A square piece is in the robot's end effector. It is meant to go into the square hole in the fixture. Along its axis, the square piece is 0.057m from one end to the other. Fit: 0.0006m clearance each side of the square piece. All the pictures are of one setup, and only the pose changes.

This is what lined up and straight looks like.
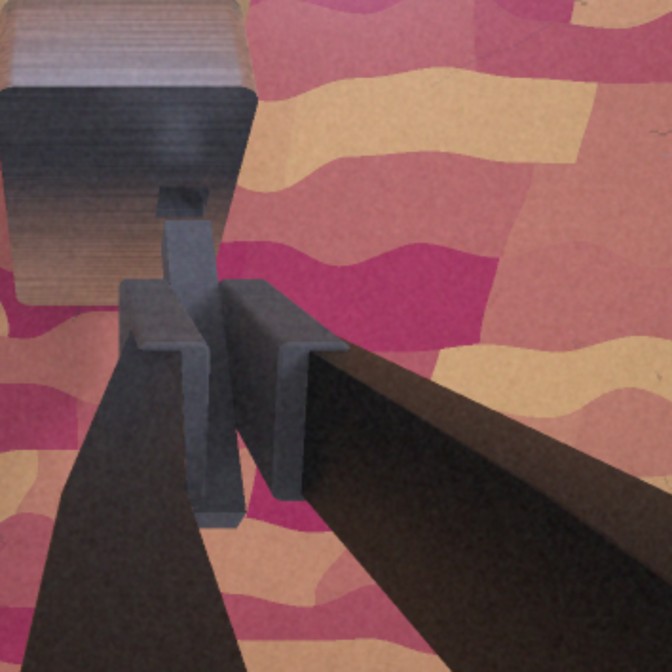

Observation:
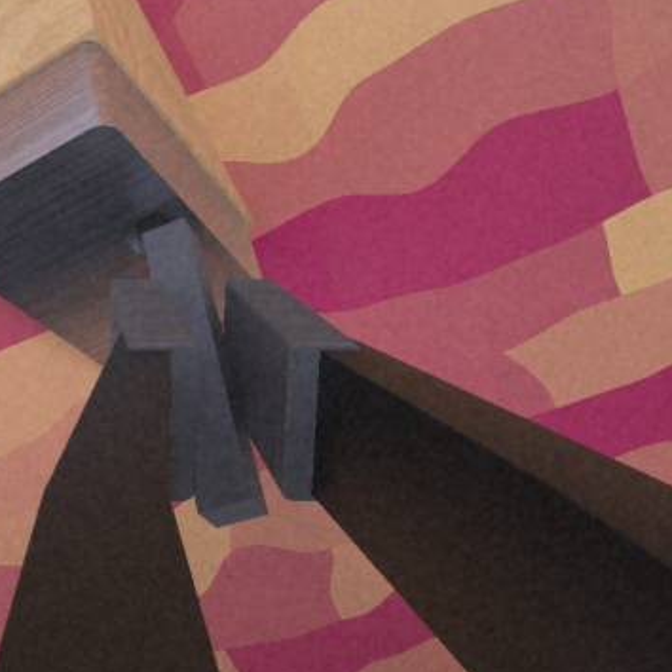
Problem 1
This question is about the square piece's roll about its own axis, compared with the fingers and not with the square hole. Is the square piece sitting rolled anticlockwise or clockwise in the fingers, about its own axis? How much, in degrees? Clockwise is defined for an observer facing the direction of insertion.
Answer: 28° anticlockwise

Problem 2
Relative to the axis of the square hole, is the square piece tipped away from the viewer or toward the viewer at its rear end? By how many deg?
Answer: 0°

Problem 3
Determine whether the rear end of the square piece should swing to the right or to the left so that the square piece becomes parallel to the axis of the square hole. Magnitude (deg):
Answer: 0°

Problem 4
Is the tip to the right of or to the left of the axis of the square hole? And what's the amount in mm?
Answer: 4.1 mm right
